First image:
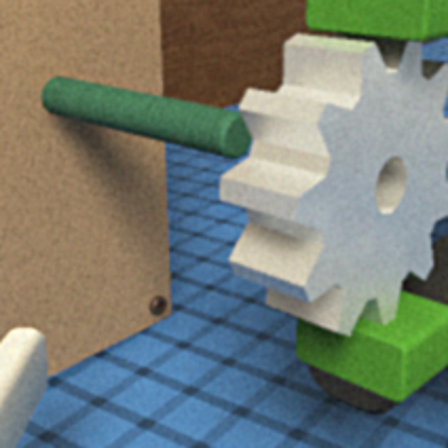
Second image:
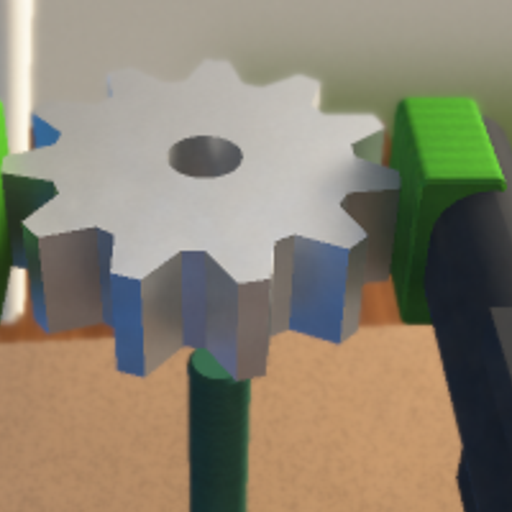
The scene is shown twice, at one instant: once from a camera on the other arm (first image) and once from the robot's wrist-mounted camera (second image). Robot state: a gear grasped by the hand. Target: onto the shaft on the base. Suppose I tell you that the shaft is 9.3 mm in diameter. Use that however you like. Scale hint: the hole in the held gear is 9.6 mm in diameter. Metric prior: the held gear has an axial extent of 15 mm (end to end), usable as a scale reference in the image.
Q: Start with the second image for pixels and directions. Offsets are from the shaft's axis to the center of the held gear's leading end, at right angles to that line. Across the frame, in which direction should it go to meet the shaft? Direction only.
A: right
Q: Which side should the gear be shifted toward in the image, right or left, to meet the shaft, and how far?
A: Right, 2.1 mm
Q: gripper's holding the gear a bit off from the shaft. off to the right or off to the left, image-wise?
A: to the left
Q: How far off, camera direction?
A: 0.9 mm too far from the camera.
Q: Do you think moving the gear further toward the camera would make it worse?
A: No
